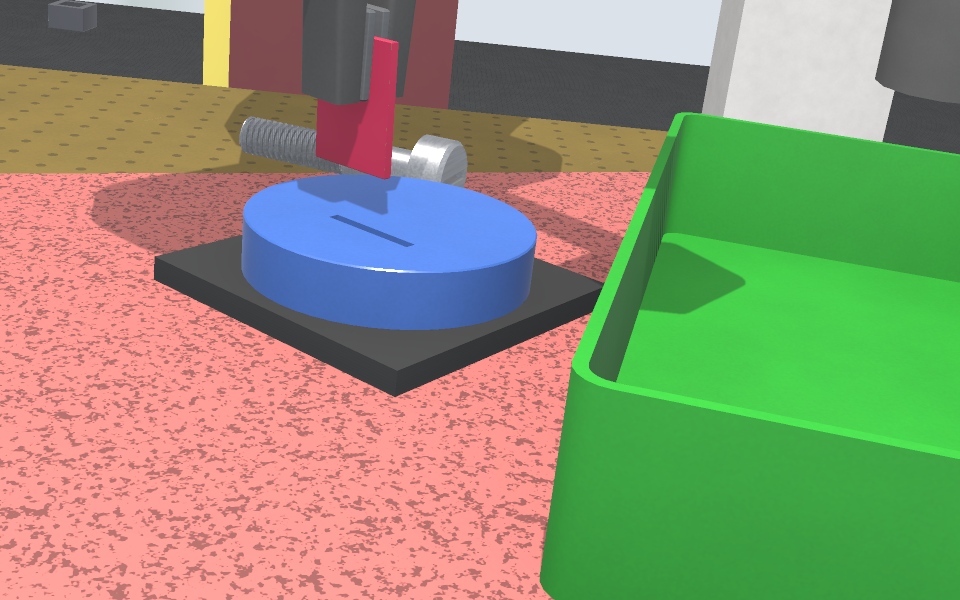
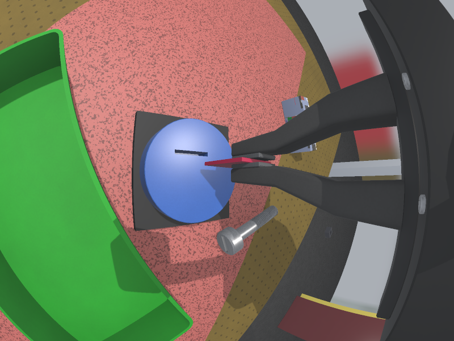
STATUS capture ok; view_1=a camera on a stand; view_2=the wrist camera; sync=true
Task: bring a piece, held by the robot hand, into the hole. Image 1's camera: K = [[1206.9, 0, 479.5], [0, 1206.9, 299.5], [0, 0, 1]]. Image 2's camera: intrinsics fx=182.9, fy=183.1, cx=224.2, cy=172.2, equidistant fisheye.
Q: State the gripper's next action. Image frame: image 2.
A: Twist the piece 2.3 deg counterclockwise, as seen from its tail end. Move the piece 11 mm up in the image and 13 mm towards the camera. Then push it straight in.
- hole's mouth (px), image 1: (371, 230)
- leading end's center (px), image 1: (352, 167)
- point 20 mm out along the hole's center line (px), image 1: (377, 147)
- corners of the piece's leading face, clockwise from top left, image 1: (315, 156), (321, 155), (390, 178), (384, 179)
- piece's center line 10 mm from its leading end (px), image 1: (354, 126)
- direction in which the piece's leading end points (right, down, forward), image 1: [-0.08, 0.93, 0.36]
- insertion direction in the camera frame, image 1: [-0.11, 0.92, 0.37]
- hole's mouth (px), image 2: (192, 153)
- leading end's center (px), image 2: (219, 165)
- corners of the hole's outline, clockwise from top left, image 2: (174, 149), (207, 152), (207, 156), (174, 154)
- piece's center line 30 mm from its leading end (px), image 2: (255, 161)
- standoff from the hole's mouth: 10 mm
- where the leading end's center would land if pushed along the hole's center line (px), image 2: (211, 166)
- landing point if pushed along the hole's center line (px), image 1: (349, 206)
